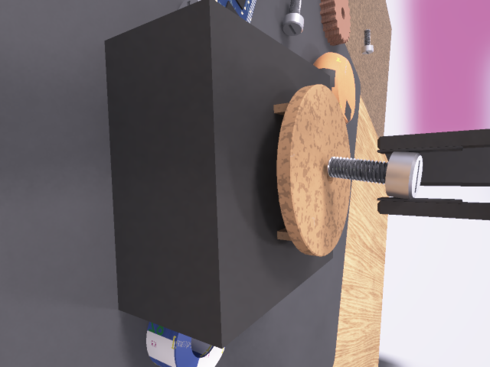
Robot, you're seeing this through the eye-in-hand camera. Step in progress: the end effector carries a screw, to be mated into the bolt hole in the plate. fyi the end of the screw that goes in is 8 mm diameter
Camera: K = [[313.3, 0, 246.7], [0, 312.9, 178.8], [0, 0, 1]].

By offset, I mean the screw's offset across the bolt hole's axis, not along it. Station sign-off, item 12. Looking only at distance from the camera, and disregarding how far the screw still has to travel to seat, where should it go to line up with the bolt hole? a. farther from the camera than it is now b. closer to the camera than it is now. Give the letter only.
a

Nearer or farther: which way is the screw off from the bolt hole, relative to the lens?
Nearer

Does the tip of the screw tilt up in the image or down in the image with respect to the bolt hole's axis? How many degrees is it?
up, 8 deg

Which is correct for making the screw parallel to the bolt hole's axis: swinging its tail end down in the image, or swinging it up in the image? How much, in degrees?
up, 8 deg

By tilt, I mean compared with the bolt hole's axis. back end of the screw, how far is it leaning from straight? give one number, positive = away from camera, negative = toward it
-5°

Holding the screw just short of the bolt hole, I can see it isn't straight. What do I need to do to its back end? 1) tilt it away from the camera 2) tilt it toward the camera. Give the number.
1
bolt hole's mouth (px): (330, 173)
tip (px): (331, 166)
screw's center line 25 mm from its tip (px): (403, 175)
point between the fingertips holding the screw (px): (379, 175)
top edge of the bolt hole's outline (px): (330, 163)
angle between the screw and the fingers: 9 deg
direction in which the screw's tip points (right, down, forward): [-0.78, -0.13, 0.62]
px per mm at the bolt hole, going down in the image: 2.5
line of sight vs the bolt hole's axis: 71 deg
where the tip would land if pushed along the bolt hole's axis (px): (325, 166)
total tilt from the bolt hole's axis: 9 deg
